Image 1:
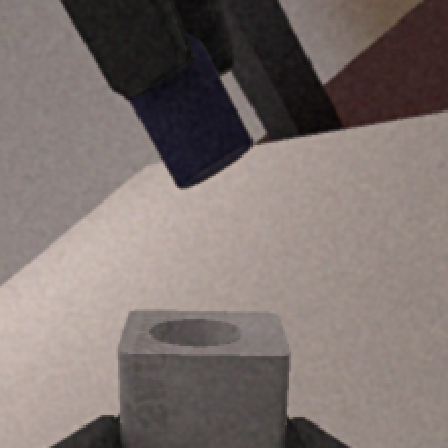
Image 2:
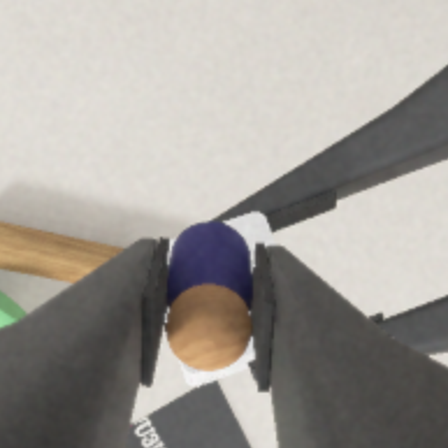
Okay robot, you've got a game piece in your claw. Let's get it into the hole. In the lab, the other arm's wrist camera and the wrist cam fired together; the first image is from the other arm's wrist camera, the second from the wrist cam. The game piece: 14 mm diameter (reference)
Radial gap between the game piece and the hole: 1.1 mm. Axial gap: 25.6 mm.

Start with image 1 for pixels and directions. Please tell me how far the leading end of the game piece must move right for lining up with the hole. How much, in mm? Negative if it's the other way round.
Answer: -3
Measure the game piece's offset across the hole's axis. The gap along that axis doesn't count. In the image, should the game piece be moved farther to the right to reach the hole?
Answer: No
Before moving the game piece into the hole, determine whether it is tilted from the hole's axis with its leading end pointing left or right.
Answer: right
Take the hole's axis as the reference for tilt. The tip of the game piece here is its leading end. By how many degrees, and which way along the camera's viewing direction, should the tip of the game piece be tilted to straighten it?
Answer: 14° away from the camera
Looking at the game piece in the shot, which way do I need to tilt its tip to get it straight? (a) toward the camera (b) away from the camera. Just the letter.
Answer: b
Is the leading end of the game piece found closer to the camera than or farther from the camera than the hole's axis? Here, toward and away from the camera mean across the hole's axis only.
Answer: farther
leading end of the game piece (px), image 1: (216, 167)
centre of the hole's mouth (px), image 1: (196, 332)
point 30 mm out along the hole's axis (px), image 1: (197, 137)
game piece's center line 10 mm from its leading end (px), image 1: (184, 107)
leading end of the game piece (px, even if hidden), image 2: (210, 258)
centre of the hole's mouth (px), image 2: (230, 296)
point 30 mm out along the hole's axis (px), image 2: (236, 263)
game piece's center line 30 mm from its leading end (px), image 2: (208, 331)
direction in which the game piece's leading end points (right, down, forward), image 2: [-0.03, -0.41, 0.91]
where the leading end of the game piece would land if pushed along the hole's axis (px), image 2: (209, 287)
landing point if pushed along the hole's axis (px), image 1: (215, 326)
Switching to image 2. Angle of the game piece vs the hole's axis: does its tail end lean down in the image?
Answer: yes
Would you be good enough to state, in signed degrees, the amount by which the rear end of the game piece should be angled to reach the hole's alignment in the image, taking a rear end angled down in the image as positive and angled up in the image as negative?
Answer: -33°
